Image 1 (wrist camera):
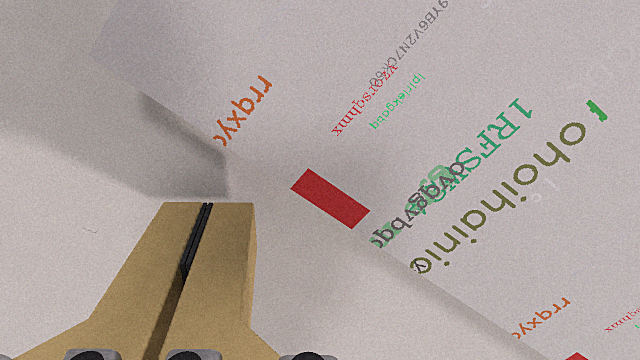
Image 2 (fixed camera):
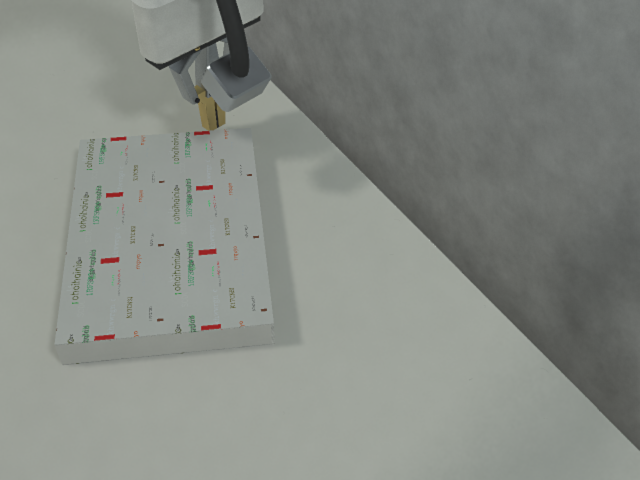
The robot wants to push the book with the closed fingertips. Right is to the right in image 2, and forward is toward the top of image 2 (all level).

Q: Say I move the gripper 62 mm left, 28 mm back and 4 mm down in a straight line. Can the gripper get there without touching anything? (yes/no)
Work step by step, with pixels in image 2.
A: Path of the gripper's tip: [213, 124] to [140, 146]
Height above the table: 12 mm to 8 mm
After 48 mm, a finger hits the book at [156, 134].
Answer: no
